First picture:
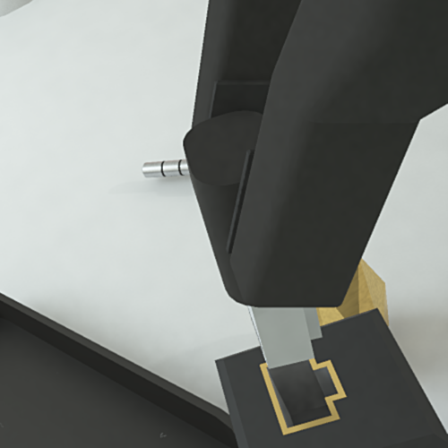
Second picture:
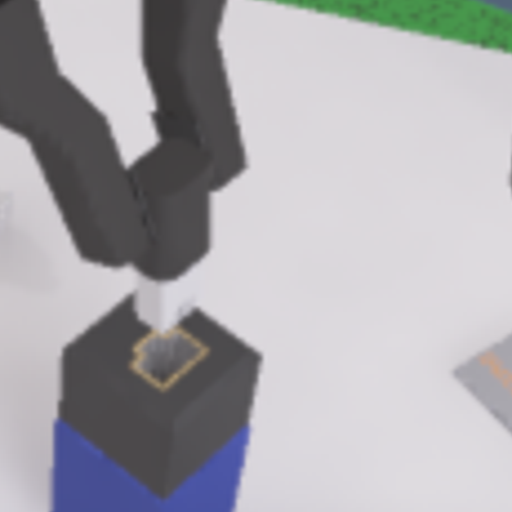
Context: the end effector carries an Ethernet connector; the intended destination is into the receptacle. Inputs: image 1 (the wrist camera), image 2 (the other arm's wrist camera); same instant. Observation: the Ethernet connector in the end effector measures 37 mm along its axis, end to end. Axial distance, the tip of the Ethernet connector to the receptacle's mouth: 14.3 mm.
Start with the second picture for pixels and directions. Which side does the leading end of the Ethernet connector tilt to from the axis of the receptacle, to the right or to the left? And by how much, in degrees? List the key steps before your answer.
Leading end at (170, 309)
30 mm back along its center line: (169, 194)
If it were straight, that would be at (184, 203)
The difference has a component of 16.3 px to the left
At about 5.68 px/mm, that's 16.3 / 5.68 = 2.9 mm
Its top leans asin(2.9 / 30) = 6° that way, so its leading end points to the right
So: 6° right
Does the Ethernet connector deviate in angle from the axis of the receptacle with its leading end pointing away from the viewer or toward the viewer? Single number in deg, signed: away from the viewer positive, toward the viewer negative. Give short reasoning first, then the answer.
Leading end at (170, 309)
30 mm back along its center line: (169, 194)
If it were straight, that would be at (184, 203)
The difference has a component of 7.9 px away from the viewer
At about 4.21 px/mm, that's 7.9 / 4.21 = 1.9 mm
Its top leans asin(1.9 / 30) = 4° that way, so its leading end points toward the viewer
So: -4
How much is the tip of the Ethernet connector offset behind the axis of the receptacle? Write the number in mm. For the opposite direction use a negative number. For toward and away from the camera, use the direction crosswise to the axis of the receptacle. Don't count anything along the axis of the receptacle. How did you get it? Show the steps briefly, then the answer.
The second picture: leading end at (170, 309), receptacle at (169, 357)
The first picture: leading end at (280, 334), receptacle at (297, 390)
Let g be the gap along the axis, d the offset away from the second picture's camera, and s the offset to the right in the second picture
s ≈ -1.0 mm
In the second picture it looks 9.2 mm out along the axis: 0.6 g + 0.8 d = 9.2
In the first picture it looks 8.2 mm out along the axis: 0.58 g - 0.69 d - 0.43 s = 8.2
Solving: g = 14.3 mm, d = 0.8 mm
So: +0.8
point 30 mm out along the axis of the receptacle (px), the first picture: (240, 270)
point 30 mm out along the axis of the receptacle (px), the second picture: (182, 259)
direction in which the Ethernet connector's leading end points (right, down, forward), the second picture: [0.02, 0.66, 0.75]
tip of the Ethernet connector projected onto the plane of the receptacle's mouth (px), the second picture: (164, 354)
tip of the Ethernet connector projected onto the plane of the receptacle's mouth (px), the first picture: (304, 388)
